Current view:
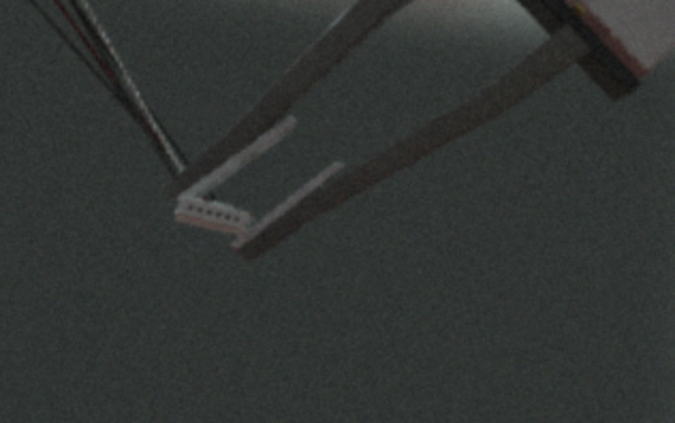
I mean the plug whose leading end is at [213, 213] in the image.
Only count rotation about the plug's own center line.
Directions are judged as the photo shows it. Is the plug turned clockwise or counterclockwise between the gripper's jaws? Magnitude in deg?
counterclockwise, 26.0°
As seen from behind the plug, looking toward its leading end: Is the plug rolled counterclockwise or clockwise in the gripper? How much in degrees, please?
clockwise, 26.0°
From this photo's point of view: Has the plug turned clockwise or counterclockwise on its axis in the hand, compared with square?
counterclockwise
